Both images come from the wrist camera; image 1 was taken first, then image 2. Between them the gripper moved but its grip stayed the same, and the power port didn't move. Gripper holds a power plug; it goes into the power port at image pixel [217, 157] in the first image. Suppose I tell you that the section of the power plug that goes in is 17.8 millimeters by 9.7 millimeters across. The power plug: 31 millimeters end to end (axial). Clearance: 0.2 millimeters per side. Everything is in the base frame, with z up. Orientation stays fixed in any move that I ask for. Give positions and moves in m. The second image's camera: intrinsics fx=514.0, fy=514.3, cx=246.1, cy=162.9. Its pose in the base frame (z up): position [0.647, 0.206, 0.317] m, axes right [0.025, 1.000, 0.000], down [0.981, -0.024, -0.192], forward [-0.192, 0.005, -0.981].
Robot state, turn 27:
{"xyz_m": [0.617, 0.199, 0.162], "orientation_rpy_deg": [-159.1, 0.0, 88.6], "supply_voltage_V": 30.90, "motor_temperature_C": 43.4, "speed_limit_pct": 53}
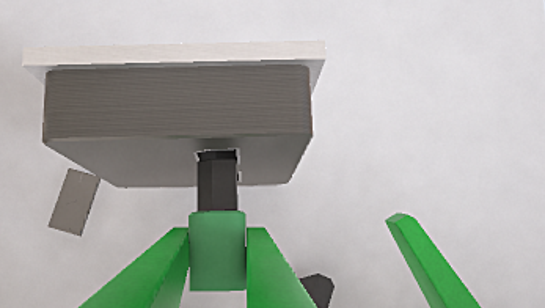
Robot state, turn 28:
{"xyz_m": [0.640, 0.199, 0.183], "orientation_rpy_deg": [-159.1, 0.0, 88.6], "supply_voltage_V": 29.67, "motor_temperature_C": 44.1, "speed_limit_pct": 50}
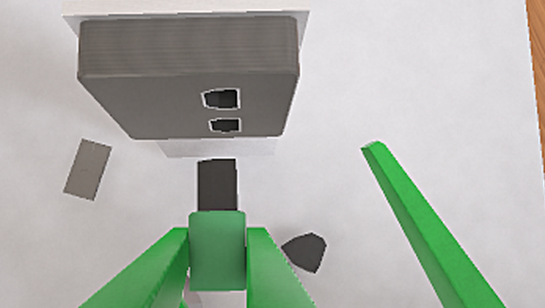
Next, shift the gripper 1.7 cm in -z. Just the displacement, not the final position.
[0.000, 0.000, -0.017]
